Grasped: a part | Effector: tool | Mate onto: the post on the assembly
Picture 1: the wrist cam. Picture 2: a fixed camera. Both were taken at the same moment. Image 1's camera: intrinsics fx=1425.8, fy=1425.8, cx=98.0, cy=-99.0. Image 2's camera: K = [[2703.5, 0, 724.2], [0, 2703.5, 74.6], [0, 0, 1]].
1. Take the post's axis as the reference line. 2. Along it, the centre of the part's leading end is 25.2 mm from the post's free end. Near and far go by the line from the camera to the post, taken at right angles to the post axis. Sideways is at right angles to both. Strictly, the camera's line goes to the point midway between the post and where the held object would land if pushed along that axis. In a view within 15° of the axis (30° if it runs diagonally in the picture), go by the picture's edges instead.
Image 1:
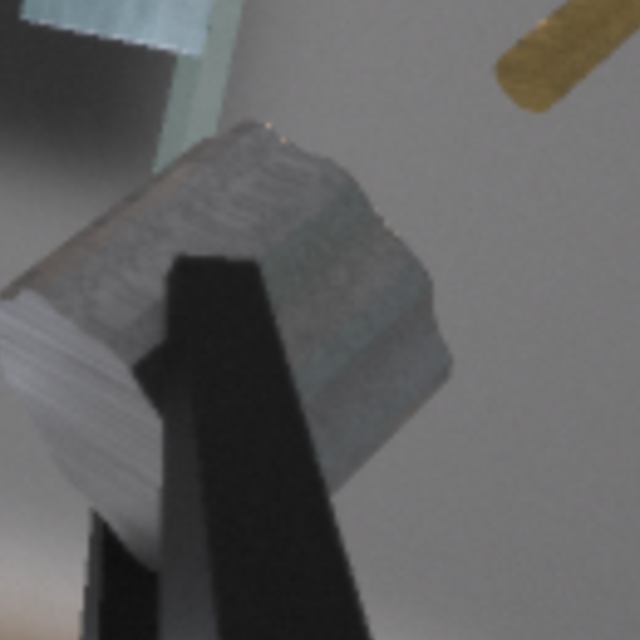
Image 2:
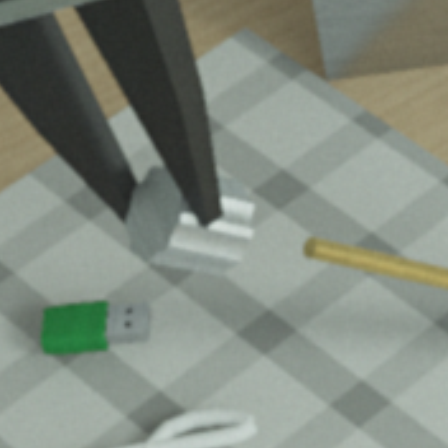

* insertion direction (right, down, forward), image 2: [0.71, 0.23, 0.67]
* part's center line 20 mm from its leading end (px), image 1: [113, 438]
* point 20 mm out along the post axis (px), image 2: [243, 232]
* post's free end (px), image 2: [309, 247]
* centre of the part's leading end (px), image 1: [317, 262]
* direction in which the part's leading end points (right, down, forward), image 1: [0.74, -0.45, 0.50]
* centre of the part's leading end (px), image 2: [226, 228]
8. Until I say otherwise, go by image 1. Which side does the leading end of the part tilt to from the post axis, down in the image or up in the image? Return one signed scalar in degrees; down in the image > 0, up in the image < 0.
0
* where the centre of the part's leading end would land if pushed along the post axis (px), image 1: [524, 82]
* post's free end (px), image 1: [524, 82]
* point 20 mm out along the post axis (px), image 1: [364, 221]
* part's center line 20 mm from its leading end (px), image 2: [156, 212]
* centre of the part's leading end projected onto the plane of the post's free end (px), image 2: [309, 247]
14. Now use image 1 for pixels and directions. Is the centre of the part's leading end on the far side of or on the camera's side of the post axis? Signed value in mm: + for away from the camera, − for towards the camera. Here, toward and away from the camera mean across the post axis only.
0.0
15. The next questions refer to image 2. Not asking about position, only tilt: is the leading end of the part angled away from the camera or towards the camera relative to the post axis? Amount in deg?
0°
